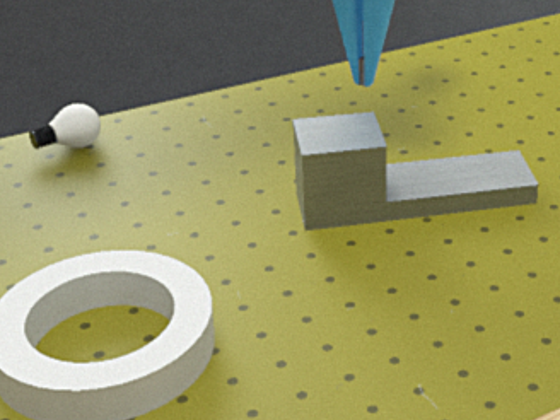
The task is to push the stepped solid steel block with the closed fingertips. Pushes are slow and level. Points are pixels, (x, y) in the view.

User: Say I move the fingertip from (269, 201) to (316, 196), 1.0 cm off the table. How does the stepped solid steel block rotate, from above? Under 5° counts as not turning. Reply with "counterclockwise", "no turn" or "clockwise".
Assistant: no turn
